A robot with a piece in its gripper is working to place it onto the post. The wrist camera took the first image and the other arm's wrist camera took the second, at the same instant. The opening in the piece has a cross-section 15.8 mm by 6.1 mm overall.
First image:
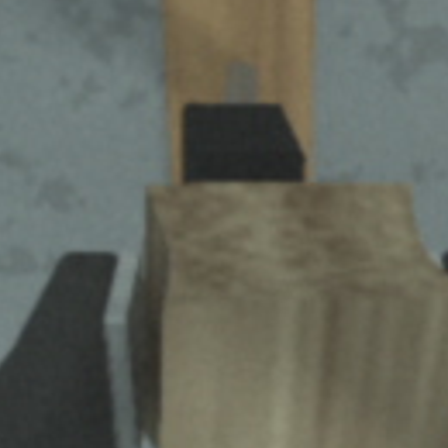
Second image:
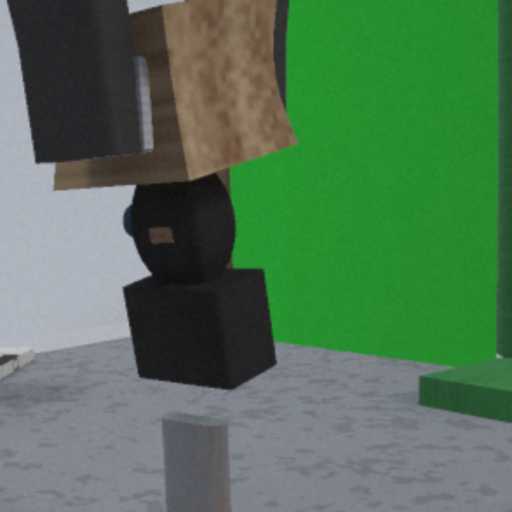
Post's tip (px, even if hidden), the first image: (235, 172)
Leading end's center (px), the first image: (229, 178)
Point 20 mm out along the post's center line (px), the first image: (230, 223)
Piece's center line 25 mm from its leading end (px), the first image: (252, 251)
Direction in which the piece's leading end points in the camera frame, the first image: [-0.17, -0.50, 0.85]
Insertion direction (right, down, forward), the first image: [0.00, -0.49, 0.87]
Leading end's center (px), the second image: (206, 371)
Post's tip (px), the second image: (194, 419)
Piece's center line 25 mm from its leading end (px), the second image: (186, 251)
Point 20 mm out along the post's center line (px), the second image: (190, 323)
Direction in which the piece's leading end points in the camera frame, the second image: [0.20, 0.94, 0.29]
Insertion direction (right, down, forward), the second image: [0.07, 0.98, 0.19]
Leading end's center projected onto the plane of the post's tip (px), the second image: (208, 420)
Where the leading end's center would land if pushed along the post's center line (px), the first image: (231, 154)

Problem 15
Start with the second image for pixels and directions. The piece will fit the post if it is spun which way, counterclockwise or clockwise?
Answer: counterclockwise

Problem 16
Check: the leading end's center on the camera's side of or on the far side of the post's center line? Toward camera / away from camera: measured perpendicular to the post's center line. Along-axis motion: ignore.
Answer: Camera's side

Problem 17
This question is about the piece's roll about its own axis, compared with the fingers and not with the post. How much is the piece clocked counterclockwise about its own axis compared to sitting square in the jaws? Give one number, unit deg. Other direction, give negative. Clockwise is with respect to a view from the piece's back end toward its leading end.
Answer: -4

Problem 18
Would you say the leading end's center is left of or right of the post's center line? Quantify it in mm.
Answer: 2.8 mm right

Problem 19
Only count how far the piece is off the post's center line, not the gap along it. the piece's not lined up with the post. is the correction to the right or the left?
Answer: to the left

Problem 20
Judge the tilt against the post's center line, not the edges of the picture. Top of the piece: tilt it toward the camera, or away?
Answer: Away

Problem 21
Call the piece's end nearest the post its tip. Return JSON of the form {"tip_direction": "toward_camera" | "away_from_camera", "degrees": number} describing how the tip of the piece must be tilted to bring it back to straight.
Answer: {"tip_direction": "toward_camera", "degrees": 7}

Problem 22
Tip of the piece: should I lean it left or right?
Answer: Left.

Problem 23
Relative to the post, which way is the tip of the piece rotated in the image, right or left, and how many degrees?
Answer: Right, 6 degrees
